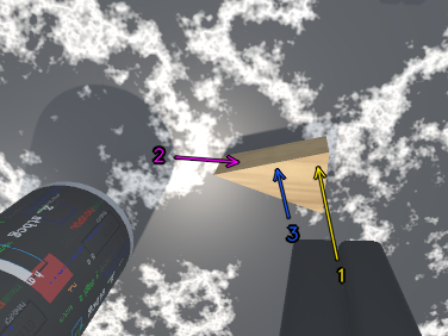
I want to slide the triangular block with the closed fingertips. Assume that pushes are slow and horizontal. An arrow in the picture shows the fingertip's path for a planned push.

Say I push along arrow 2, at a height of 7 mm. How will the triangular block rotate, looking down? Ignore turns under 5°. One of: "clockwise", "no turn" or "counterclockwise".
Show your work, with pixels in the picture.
The push goes from [175, 157] to [237, 162].
In the picture, it goes mostly right.
The center of mass is at [289, 170].
The push's line passes through the center of mass.
Pushing right, through the center of mass, slides it with almost no turn.
Answer: no turn
